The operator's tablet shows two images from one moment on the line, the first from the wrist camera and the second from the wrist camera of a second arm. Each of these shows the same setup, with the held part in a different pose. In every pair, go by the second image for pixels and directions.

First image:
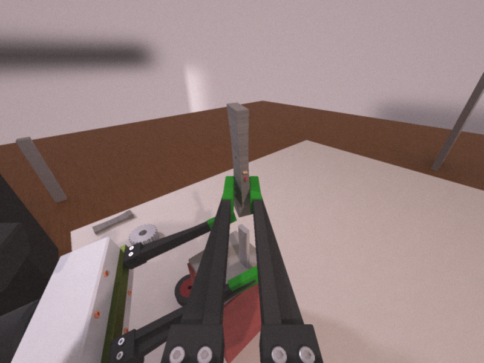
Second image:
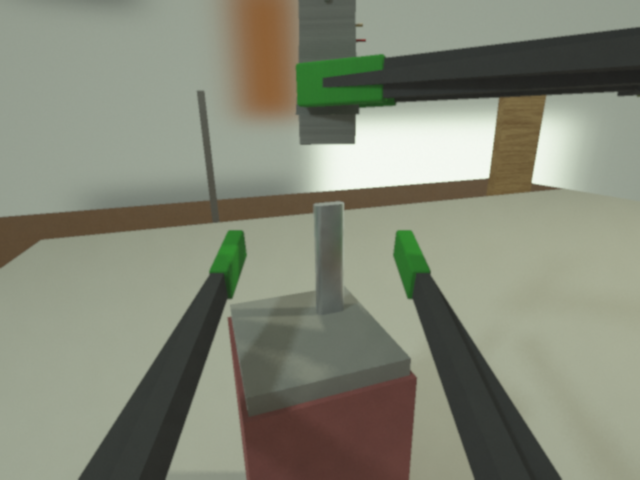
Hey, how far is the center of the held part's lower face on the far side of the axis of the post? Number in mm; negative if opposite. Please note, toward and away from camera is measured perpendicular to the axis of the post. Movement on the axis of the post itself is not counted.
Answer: -0.2

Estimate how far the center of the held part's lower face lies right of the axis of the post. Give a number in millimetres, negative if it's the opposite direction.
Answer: +0.1

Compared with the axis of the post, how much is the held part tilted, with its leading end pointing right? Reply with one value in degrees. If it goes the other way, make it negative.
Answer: -1

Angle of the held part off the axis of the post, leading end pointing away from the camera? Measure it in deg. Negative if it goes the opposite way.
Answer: +2

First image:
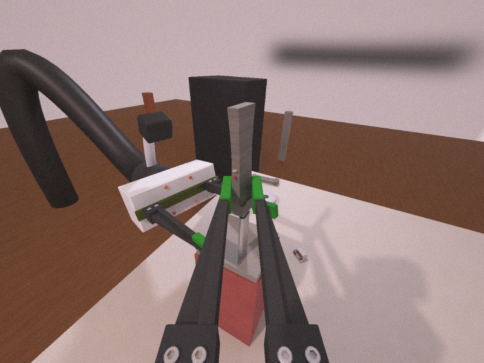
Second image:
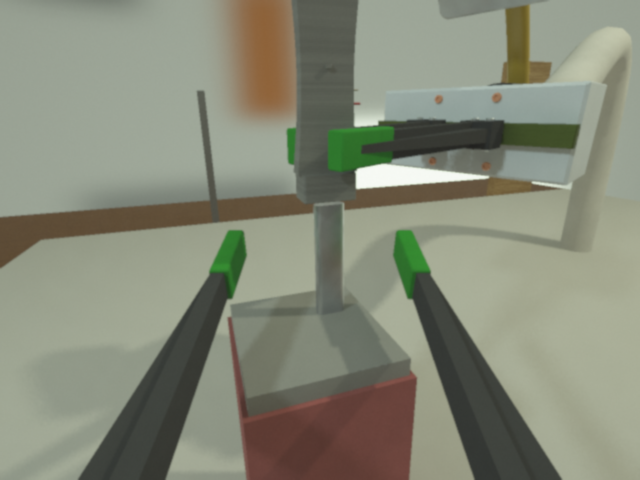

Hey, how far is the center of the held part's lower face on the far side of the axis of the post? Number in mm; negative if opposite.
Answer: -4.3

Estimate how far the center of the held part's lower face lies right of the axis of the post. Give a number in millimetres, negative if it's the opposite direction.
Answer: -1.2

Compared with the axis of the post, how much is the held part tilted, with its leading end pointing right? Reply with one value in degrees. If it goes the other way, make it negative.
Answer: -1

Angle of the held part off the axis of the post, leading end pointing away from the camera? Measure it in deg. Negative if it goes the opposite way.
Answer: +2

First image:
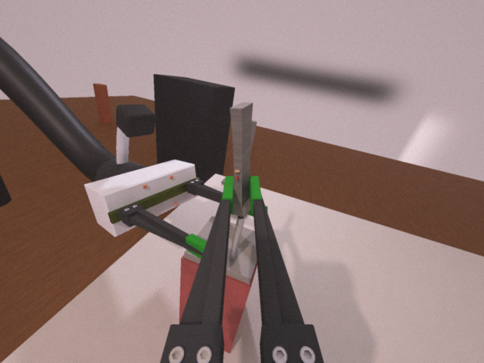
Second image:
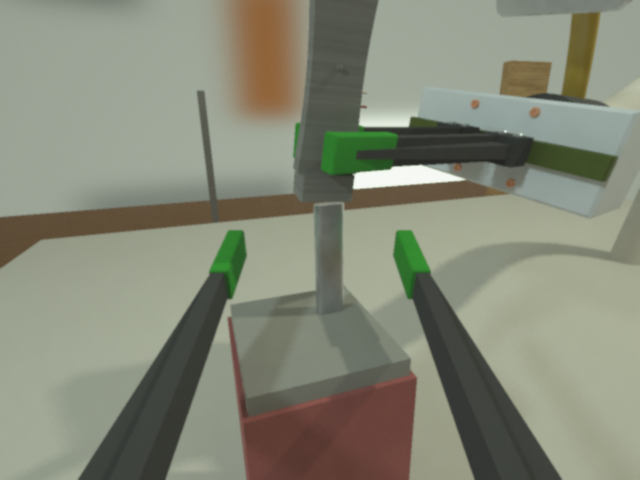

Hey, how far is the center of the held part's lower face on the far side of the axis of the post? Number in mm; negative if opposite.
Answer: -2.7

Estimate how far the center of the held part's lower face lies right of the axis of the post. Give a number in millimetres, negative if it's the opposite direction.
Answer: -2.7

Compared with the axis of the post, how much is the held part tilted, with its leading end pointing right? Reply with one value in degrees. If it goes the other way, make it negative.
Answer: -7

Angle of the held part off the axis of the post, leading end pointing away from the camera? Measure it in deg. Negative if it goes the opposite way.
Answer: +7

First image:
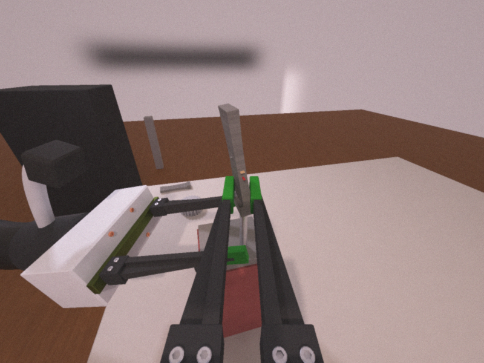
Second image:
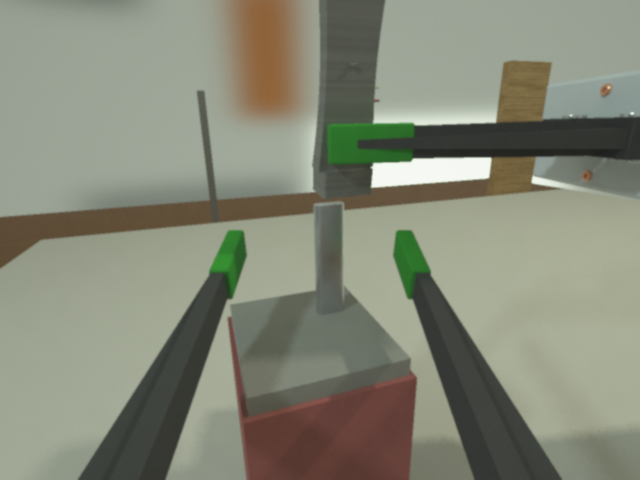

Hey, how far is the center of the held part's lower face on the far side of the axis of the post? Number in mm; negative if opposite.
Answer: +1.9

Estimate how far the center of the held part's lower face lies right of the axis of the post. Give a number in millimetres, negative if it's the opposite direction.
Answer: +5.3

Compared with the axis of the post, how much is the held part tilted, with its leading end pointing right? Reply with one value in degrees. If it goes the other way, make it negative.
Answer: -3

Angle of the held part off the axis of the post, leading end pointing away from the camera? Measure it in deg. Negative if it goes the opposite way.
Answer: +8

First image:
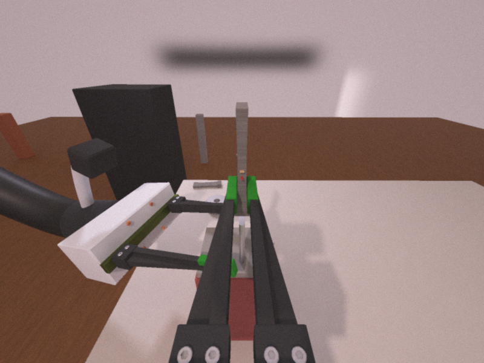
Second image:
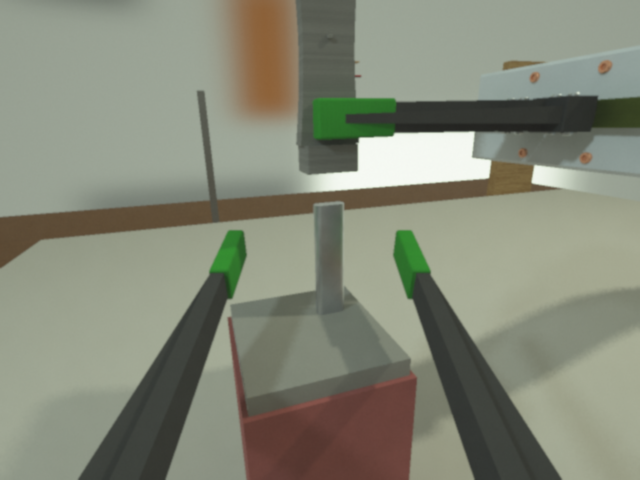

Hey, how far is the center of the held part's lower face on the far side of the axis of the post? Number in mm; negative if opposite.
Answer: 0.0

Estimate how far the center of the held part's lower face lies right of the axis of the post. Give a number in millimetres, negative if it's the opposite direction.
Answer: 0.0

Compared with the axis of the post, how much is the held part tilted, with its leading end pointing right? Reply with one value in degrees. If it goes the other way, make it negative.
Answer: 0

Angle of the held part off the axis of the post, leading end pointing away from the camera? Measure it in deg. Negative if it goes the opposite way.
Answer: 0
